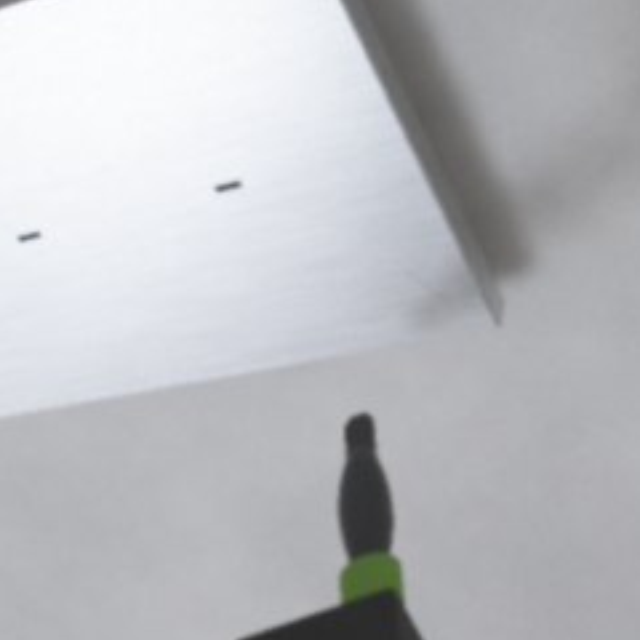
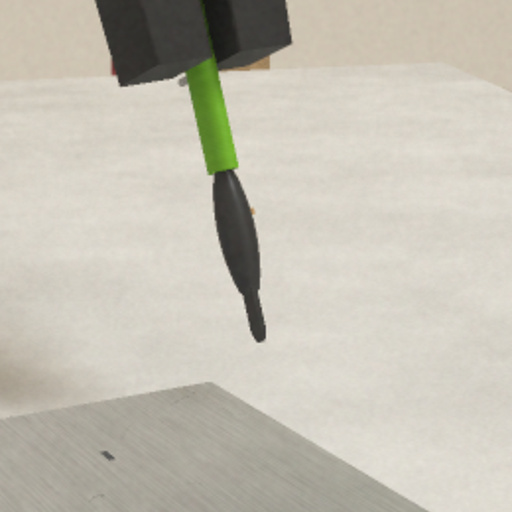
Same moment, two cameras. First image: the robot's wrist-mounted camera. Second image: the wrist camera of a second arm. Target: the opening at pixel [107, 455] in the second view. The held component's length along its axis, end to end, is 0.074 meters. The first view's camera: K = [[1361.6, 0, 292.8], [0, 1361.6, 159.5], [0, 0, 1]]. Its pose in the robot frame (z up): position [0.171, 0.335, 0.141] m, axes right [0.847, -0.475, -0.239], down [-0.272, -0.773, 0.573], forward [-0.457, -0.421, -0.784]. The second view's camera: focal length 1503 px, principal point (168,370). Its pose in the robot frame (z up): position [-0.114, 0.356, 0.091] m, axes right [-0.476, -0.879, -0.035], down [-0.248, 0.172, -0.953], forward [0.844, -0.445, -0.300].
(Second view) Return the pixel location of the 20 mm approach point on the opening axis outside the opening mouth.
(101,331)
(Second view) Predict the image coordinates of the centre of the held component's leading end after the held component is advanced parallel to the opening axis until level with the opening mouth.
(262,408)
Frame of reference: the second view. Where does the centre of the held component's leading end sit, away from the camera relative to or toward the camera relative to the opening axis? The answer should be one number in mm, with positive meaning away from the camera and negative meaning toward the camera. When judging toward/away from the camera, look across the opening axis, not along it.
20
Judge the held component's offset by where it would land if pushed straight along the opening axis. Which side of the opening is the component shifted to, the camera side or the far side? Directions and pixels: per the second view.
The far side, 20 mm.
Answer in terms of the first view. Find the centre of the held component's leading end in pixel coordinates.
(358,415)
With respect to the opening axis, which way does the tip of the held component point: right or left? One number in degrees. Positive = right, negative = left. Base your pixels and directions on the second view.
10.7
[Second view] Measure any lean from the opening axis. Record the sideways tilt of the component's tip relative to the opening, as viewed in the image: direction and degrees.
Right, 10.7°
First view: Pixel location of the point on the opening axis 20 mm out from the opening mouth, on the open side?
(180,288)
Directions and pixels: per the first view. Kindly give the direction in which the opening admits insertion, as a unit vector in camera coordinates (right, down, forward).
[0.24, -0.57, 0.78]
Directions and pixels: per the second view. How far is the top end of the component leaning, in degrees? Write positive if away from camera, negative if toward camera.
+13.9°
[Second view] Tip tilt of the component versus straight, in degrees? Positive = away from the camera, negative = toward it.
-13.9°
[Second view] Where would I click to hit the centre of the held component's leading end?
(260,341)
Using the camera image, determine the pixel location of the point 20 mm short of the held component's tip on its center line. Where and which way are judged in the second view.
(234,223)
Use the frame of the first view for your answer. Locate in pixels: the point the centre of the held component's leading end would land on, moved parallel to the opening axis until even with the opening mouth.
(375,353)
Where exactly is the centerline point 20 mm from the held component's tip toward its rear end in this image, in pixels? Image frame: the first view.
(366,518)
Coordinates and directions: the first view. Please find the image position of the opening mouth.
(228,186)
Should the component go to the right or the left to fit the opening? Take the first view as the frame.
It should go to the left.
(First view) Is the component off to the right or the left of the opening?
It's off to the right.
